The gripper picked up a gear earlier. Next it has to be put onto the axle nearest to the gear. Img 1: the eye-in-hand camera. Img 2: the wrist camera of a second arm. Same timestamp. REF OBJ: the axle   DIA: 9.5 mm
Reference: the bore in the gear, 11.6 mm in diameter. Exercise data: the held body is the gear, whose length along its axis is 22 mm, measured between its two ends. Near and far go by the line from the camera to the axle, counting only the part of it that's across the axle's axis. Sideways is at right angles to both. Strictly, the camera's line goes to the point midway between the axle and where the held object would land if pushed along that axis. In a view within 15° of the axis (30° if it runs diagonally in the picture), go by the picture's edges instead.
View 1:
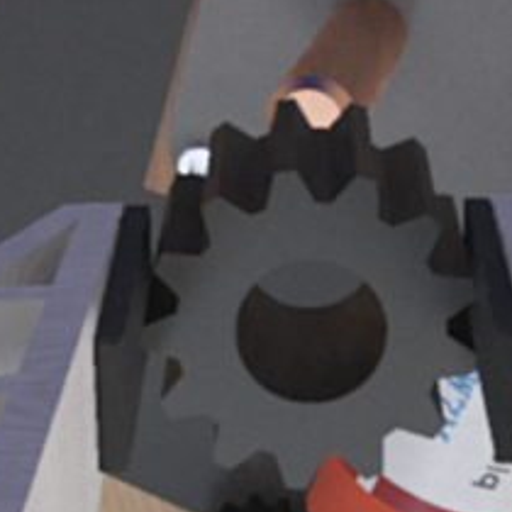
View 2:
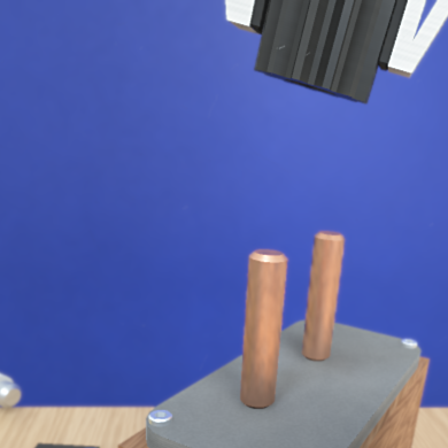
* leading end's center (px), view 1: (309, 242)
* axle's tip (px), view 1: (309, 123)
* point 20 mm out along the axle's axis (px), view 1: (272, 181)
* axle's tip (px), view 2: (268, 252)
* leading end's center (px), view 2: (310, 87)
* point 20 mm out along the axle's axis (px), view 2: (275, 166)
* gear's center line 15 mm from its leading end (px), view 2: (331, 8)
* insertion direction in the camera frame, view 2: [-0.09, 0.93, 0.37]
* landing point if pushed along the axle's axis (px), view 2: (294, 255)
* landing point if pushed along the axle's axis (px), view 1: (372, 127)

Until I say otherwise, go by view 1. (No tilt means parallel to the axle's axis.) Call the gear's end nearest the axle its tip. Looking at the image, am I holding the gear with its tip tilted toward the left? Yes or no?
Yes

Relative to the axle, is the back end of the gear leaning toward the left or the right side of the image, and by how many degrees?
Toward the right side, 8.8 degrees

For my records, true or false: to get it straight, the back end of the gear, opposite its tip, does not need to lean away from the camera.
False

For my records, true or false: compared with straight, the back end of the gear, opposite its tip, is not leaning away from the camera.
True

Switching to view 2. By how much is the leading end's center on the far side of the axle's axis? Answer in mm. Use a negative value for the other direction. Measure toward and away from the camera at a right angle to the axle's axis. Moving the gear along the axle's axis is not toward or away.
-1.2

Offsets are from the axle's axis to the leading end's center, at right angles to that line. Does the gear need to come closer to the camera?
No.

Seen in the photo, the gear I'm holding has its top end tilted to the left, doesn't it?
No

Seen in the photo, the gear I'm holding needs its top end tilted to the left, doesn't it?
Yes
